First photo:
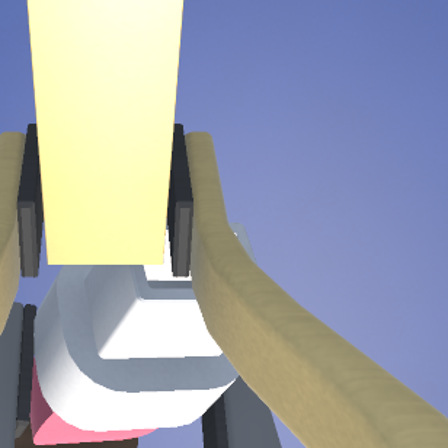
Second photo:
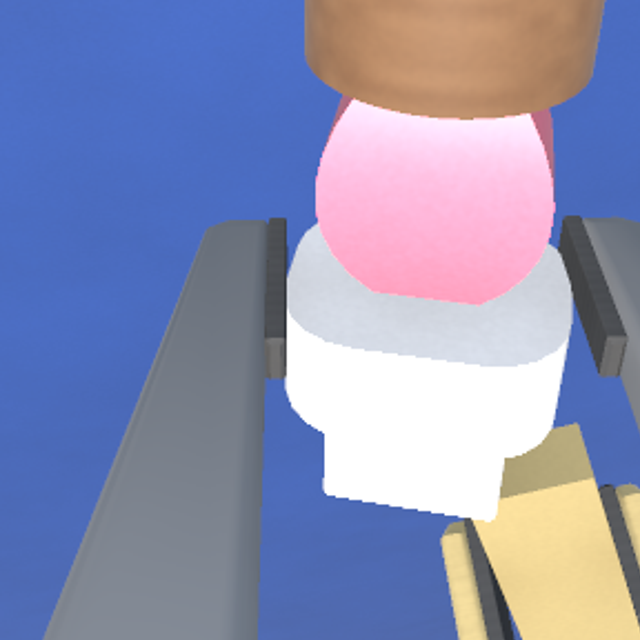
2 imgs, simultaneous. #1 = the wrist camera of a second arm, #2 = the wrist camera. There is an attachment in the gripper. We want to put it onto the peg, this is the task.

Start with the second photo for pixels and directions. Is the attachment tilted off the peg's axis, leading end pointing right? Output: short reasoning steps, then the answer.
Leading end at (413, 465)
50 mm back along its center line: (443, 91)
If it were straight, that would be at (259, 121)
The difference has a component of 181.6 px right
At about 11.05 px/mm, that's 181.6 / 11.05 = 16.4 mm
Its tail end leans asin(16.4 / 50) = 19° that way, so its leading end points left
Answer: No
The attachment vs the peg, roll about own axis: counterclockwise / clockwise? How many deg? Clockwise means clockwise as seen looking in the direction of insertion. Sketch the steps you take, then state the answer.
Across its leading end, its midline runs from (331, 452) to (497, 478)
Matched to the peg, that would run from (330, 465) to (496, 465)
So it's rolled about 11° clockwise
Answer: 11° clockwise
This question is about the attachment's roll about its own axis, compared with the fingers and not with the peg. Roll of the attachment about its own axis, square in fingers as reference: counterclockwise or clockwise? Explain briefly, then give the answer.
Across its leading end, its midline runs from (331, 452) to (497, 478)
Square in the fingers, that would run from (330, 465) to (496, 465)
So it's rolled about 11° clockwise
Answer: Clockwise
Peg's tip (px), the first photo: (105, 238)
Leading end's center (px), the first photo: (195, 259)
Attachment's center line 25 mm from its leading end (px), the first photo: (129, 347)
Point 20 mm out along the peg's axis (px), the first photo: (105, 319)
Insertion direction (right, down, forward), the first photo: [0.00, -0.73, -0.68]
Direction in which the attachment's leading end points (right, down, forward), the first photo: [0.33, -0.68, -0.65]
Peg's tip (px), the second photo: (522, 464)
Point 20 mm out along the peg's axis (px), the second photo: (480, 345)
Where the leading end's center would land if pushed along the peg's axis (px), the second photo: (423, 488)
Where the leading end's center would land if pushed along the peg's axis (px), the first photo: (197, 239)
